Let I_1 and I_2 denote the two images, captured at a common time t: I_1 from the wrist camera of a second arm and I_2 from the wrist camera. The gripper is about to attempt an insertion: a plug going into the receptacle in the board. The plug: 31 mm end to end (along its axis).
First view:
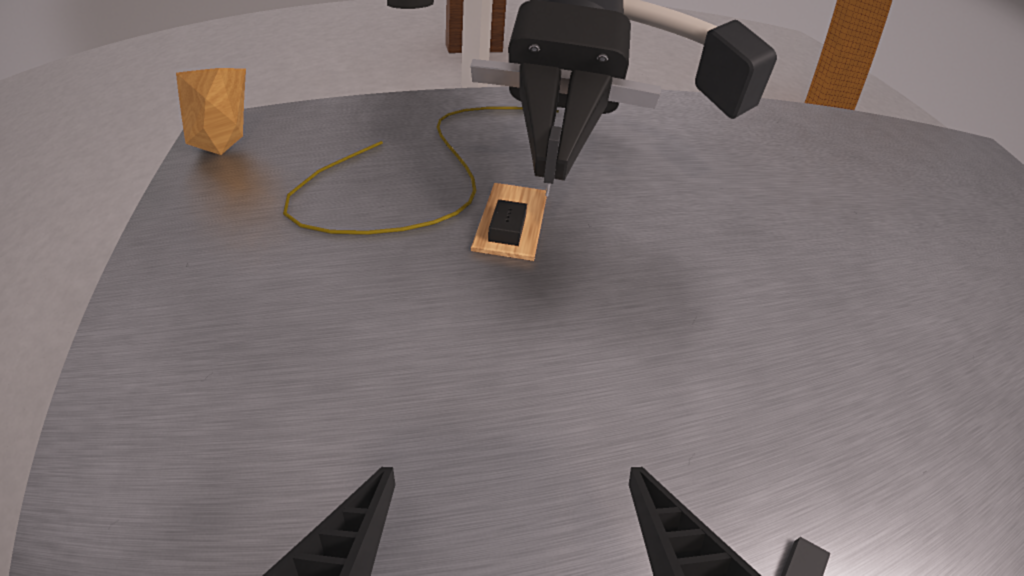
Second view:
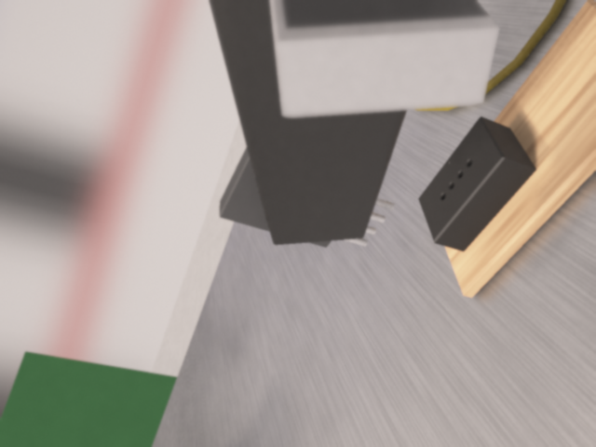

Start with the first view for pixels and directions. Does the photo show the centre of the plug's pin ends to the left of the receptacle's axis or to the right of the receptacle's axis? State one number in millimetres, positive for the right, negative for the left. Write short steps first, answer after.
Tip at (548, 189), receptacle at (508, 214)
Gap along the axis ≈ 21.8 mm
Pushed straight in, it lands at (543, 225)
Its miss has a component of 35.6 px to the right
Scale that way ≈ 1.96 px/mm
Offset = 35.6 / 1.96 = 18.2 mm
So: +18.2
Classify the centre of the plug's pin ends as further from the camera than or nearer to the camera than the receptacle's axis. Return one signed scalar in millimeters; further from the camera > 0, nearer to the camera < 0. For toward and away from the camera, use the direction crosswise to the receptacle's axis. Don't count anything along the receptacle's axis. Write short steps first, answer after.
The first view: tip at (548, 189), receptacle at (508, 214)
The second view: tip at (378, 225), receptacle at (455, 180)
Let g be the gap along the axis, d the offset away from the first view's camera, and s the offset to the right in the first view
s ≈ 18.2 mm
In the first view it looks 13.6 mm out along the axis: 0.81 g + 0.58 d - 0.02 s = 13.6
In the second view it looks 13.3 mm across the axis (down is positive): -0.91 d + 0.42 s = 13.3
Solving: g = 21.7 mm, d = -6.2 mm
So: -6.2
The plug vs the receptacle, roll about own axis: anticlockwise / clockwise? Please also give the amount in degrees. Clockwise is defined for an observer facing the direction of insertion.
0°
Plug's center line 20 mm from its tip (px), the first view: (552, 153)
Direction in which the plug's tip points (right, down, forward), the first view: [-0.07, 0.73, 0.68]
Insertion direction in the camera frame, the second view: [0.90, 0.26, 0.34]
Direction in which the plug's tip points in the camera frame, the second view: [0.90, 0.27, 0.34]
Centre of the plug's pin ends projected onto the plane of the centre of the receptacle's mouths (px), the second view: (467, 251)
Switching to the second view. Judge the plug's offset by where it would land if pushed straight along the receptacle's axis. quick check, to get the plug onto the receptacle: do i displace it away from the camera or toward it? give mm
away from the camera, 13.0 mm
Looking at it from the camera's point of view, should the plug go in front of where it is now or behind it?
behind
